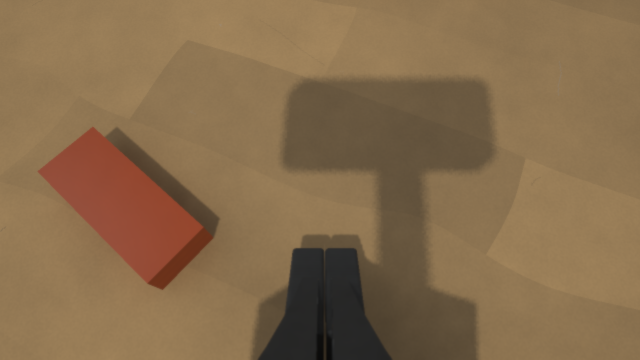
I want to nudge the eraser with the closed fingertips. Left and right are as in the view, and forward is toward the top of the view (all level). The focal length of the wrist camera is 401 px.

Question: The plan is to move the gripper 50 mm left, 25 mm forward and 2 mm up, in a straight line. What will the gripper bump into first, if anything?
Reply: The eraser

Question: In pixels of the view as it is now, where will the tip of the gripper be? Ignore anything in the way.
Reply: (164, 189)

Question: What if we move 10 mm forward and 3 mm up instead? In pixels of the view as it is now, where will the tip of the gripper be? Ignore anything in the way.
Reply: (324, 234)

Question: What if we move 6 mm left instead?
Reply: (303, 270)
